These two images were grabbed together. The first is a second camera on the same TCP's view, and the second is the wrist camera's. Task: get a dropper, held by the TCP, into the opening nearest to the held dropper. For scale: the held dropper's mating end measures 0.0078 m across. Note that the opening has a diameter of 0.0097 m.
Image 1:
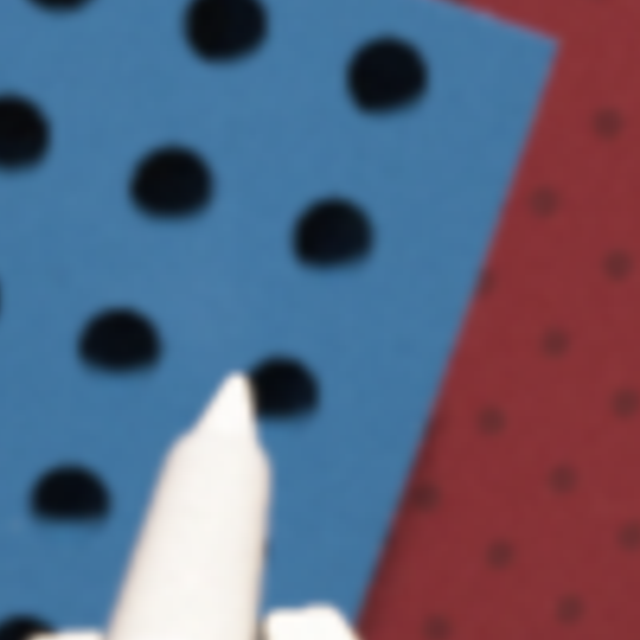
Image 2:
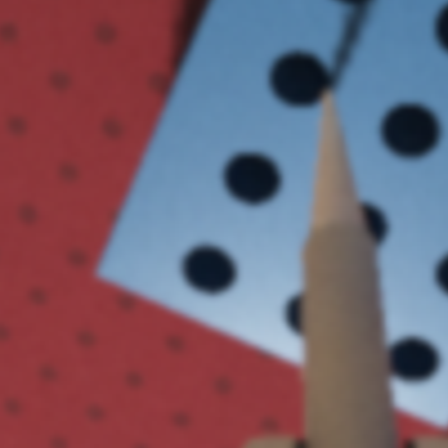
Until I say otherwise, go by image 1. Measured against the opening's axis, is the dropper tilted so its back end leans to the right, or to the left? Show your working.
Tip at [237, 382]
50 mm back along its center line: [214, 488]
If it were straight, that would be at [293, 506]
The difference has a component of 78.9 px to the left
At about 11.34 px/mm, that's 78.9 / 11.34 = 7.0 mm
Its back end leans asin(7.0 / 50) = 8° that way, so its tip points to the right
So: left
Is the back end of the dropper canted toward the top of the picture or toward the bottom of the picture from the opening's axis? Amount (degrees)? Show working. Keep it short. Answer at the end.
Tip at [237, 382]
50 mm back along its center line: [214, 488]
If it were straight, that would be at [293, 506]
The difference has a component of 18.0 px toward the top of the picture
At about 10.96 px/mm, that's 18.0 / 10.96 = 1.6 mm
Its back end leans asin(1.6 / 50) = 2° that way, so its tip points toward the bottom of the picture
So: 2° up
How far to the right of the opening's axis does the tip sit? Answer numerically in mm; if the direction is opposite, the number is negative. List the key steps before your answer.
Tip at [237, 382], opening at [279, 397]
Gap along the axis ≈ 0.3 mm
Pushed straight in, it lands at [237, 382]
Its miss has a component of 42.4 px to the left
Scale that way ≈ 8.73 px/mm
Offset = 42.4 / 8.73 = 4.9 mm
So: -4.9
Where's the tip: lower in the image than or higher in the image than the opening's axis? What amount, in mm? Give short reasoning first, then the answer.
Tip at [237, 382], opening at [279, 397]
Gap along the axis ≈ 0.3 mm
Pushed straight in, it lands at [237, 382]
Its miss has a component of 15.6 px toward the top of the picture
Scale that way ≈ 8.56 px/mm
Offset = 15.6 / 8.56 = 1.8 mm
So: 1.8 mm higher
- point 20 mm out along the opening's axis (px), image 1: [302, 440]
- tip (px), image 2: [329, 95]
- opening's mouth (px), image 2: [299, 79]
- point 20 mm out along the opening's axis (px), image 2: [281, 130]
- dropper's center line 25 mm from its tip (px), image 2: [333, 170]
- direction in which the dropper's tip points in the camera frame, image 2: [-0.04, -0.54, 0.84]
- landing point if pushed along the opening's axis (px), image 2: [329, 94]
